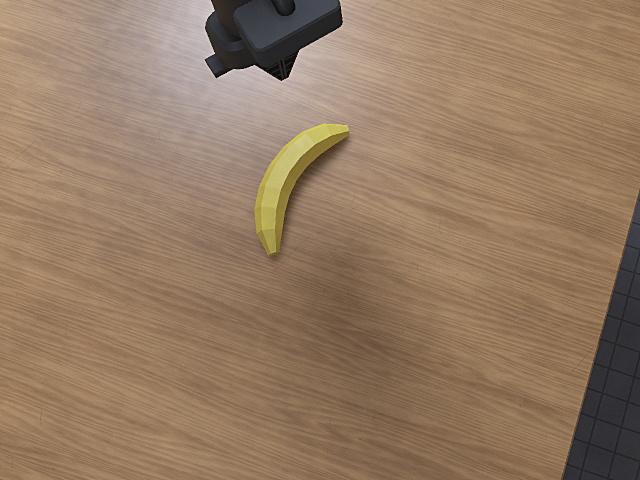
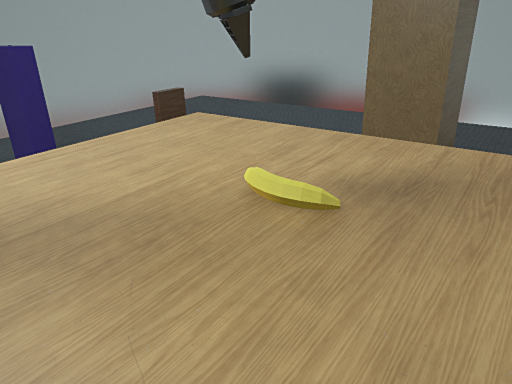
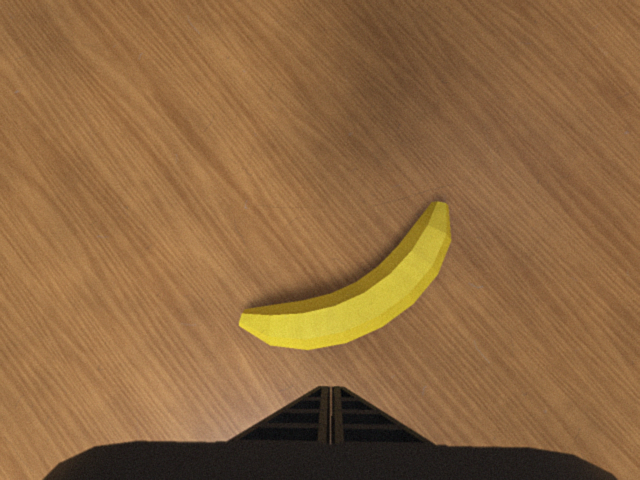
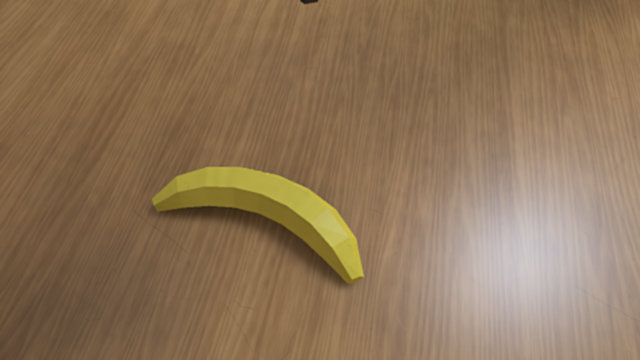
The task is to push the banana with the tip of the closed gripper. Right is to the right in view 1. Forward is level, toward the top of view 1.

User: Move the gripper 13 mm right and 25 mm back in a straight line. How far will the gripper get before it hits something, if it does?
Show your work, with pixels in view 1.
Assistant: Path of the gripper's tip: [283, 77] to [297, 103]
Height above the table: 174 mm to 174 mm
Nothing is in the way.
Answer: All the way
